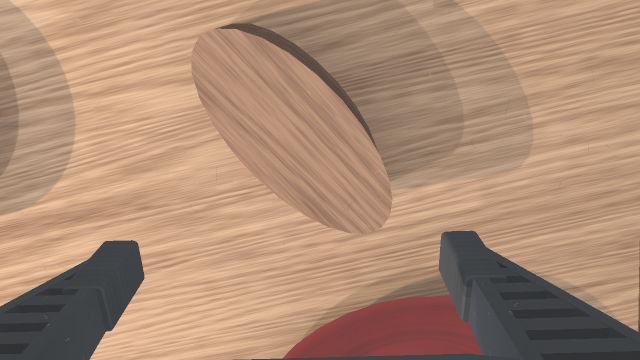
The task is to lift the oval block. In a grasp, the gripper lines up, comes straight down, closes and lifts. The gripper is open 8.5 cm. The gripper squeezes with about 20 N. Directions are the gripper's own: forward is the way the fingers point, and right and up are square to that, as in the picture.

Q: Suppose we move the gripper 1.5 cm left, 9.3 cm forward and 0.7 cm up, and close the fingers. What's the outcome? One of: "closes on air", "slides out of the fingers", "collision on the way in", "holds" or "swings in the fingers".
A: collision on the way in

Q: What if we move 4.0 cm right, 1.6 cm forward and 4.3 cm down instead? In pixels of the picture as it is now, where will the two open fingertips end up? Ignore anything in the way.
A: [292, 340] and [534, 333]

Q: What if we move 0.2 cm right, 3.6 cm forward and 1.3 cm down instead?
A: [189, 238] and [419, 232]
